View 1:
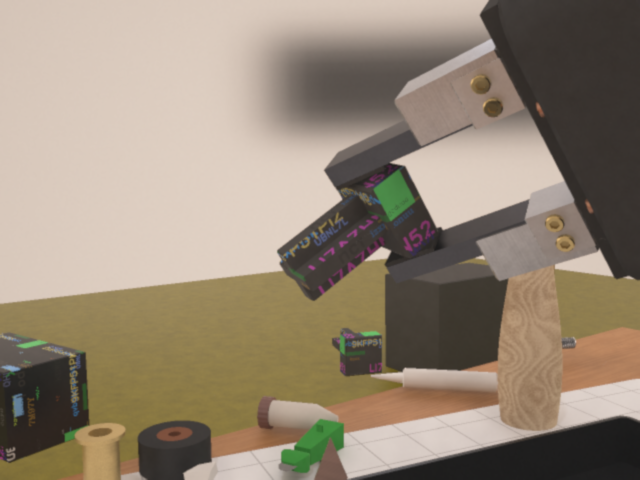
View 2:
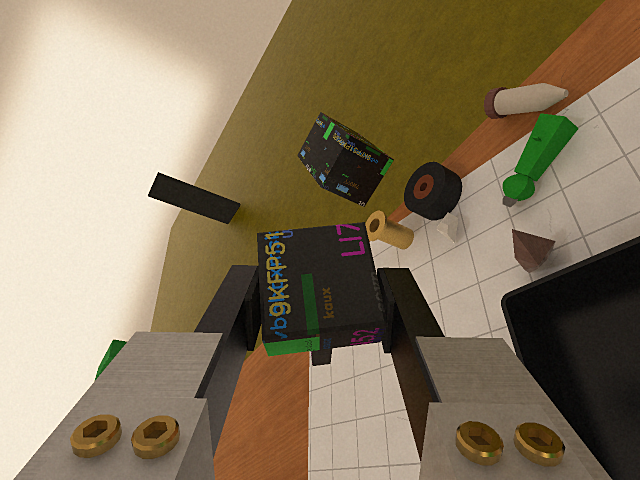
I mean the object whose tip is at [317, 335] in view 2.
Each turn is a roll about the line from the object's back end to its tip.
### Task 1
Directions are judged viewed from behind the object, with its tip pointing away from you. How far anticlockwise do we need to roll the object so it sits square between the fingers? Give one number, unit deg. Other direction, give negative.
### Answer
-8

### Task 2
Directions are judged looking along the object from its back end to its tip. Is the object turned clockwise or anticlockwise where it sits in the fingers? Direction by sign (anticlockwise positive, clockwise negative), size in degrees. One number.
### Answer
8

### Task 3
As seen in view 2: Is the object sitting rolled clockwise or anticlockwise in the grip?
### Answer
anticlockwise
